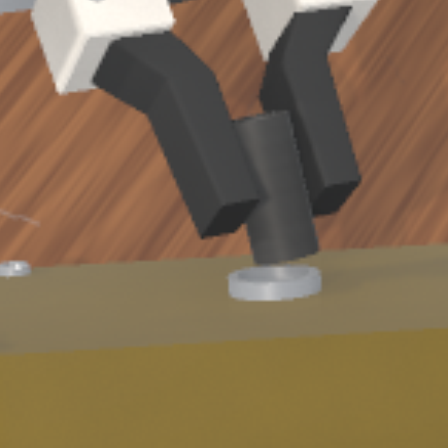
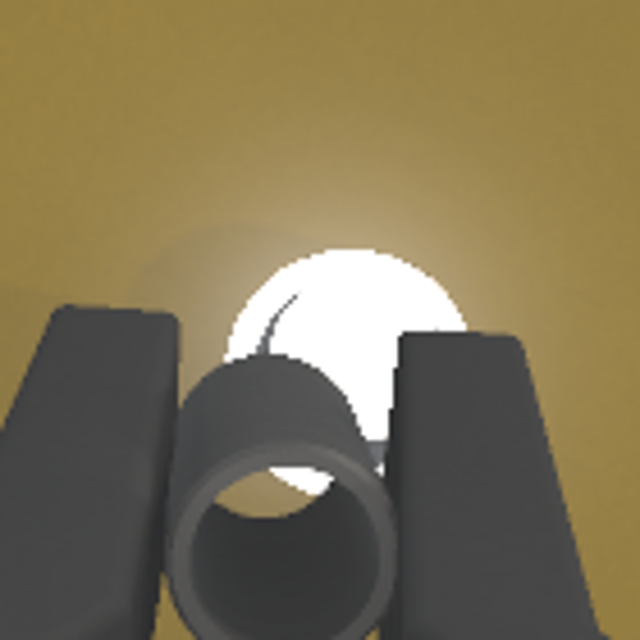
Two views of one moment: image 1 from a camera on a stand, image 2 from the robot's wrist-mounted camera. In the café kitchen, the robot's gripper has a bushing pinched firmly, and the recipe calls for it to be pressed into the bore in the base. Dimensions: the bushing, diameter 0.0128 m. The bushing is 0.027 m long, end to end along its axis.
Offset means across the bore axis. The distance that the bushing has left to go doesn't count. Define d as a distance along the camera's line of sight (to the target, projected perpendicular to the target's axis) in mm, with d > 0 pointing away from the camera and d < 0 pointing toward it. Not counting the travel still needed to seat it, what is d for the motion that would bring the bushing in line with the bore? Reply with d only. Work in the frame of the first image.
-6.8
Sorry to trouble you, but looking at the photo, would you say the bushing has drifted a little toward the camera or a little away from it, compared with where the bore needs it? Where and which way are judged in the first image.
away
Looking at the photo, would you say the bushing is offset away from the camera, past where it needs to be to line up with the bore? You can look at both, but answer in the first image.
Yes
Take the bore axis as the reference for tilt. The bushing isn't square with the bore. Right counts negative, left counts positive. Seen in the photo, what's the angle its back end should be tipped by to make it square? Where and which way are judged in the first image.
-9°
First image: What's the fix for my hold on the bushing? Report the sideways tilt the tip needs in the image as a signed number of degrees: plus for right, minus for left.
-9°
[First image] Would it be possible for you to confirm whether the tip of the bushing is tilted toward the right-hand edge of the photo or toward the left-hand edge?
It is tilted toward the right-hand edge.
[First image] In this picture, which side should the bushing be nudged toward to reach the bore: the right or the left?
It should be nudged toward the left.
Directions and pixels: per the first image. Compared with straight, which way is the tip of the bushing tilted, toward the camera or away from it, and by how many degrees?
Toward the camera, 4°
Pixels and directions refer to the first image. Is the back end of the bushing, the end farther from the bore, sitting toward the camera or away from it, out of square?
Away from it
